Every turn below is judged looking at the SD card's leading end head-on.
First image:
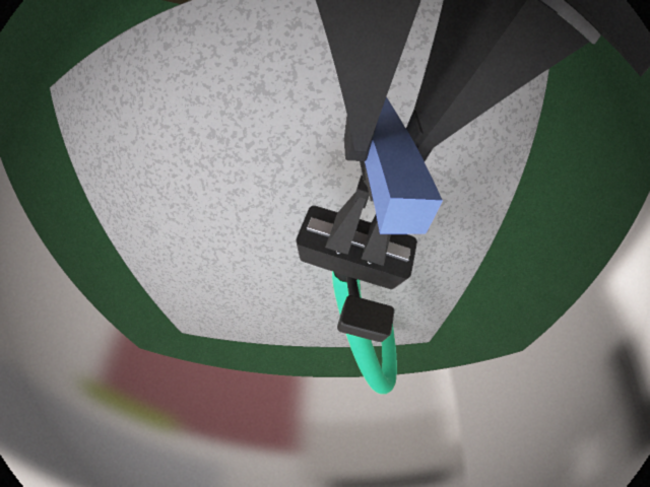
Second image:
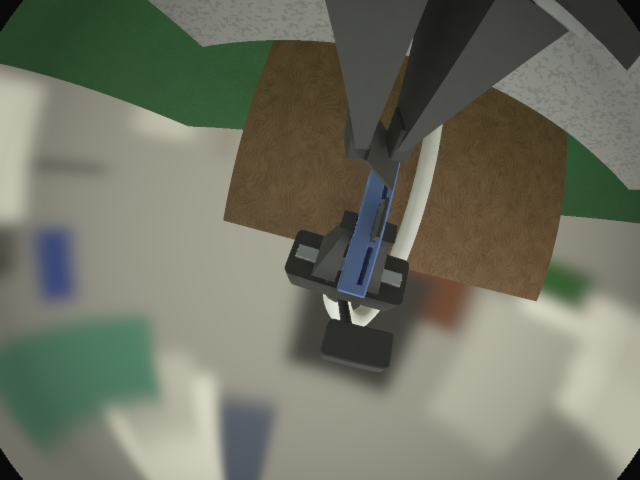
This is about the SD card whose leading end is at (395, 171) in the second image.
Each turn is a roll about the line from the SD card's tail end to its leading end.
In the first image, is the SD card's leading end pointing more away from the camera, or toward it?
Toward

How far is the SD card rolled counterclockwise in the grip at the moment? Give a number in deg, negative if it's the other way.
23.8
